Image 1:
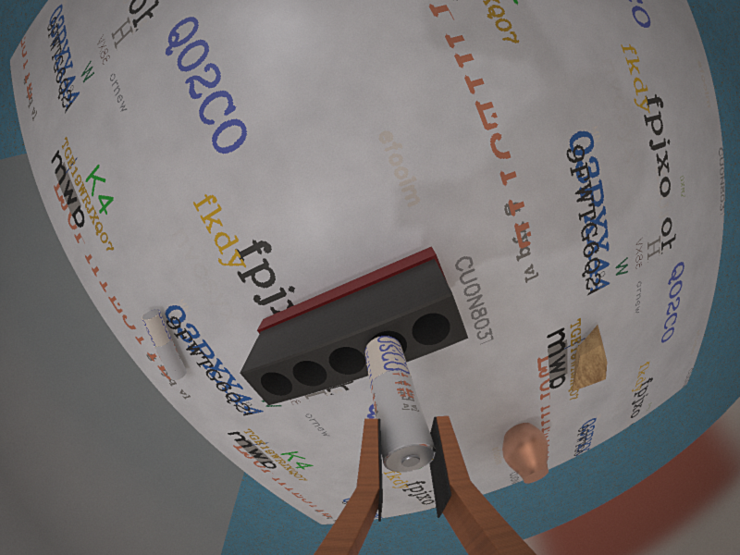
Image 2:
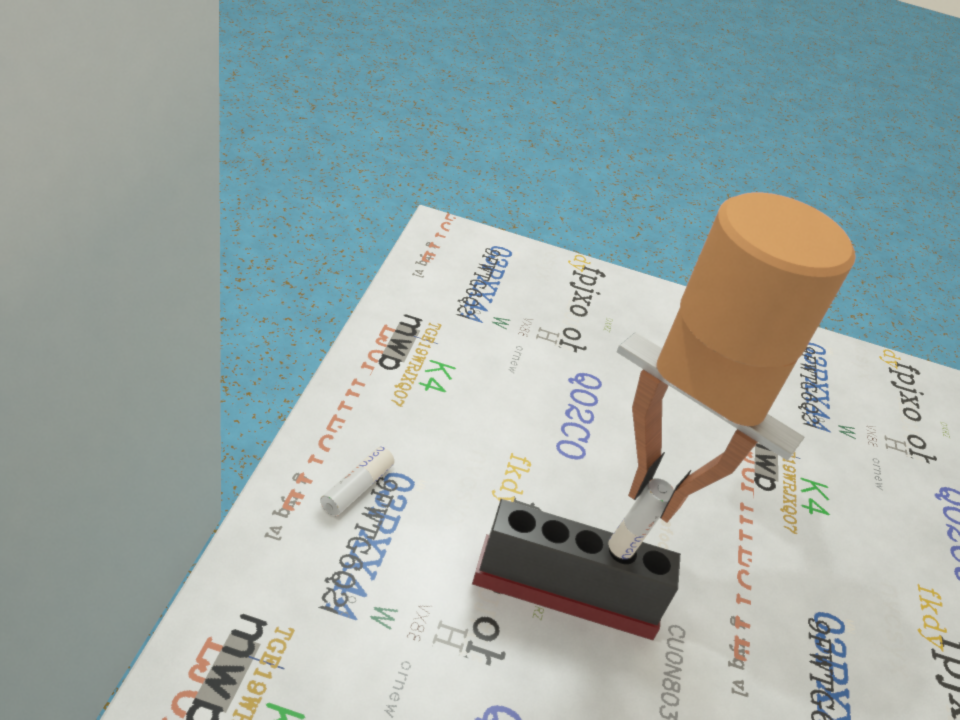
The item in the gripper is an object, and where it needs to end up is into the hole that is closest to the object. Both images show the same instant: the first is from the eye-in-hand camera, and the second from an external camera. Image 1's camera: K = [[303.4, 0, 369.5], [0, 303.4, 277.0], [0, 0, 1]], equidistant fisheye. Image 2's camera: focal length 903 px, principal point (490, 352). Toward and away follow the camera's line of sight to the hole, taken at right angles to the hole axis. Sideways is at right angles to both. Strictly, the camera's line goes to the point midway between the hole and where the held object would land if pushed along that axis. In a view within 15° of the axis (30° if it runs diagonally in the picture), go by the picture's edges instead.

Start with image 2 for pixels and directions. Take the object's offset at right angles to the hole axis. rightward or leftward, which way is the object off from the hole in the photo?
leftward

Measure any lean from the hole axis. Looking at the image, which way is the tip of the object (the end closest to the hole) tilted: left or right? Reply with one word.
left

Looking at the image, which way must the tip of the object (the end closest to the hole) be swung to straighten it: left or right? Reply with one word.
right

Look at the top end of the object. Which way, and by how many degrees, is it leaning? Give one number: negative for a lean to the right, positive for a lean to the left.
-6°
